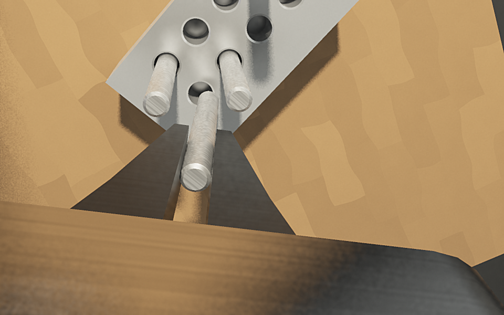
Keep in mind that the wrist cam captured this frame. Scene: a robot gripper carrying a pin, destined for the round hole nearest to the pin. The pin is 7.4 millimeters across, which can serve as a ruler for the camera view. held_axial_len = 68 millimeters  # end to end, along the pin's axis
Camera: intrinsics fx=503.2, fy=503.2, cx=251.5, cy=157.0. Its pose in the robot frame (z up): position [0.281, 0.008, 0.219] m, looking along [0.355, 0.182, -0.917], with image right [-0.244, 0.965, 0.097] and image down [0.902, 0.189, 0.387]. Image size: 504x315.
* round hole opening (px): (200, 94)
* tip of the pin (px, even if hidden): (208, 100)
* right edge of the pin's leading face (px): (216, 100)
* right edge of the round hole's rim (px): (212, 93)
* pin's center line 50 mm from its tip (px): (199, 151)
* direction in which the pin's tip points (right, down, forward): [-0.03, -0.38, 0.93]
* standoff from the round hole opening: 9.7 mm
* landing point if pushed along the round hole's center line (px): (208, 93)
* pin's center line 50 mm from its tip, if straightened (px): (212, 153)
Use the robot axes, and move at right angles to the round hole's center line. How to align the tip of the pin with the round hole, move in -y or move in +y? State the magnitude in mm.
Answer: -y, 2.8 mm
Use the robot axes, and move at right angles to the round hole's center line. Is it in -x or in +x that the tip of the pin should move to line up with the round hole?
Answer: +x
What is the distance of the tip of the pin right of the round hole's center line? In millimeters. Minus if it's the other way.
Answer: +2.9
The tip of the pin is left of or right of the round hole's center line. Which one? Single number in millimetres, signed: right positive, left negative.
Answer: +2.9
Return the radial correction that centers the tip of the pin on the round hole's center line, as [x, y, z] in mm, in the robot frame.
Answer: [1.0, -2.8, 0.0]
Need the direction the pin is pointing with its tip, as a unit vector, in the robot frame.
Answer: [0.00, 0.07, -1.00]
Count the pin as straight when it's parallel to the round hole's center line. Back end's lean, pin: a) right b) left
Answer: b
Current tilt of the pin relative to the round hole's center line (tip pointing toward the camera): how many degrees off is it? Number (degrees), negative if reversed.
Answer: -1
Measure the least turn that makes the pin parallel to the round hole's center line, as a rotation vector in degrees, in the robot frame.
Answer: [-4, 0, 0]
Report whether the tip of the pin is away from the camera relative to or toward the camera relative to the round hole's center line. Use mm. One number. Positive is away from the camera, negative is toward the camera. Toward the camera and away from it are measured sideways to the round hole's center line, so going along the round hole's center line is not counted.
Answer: -0.3
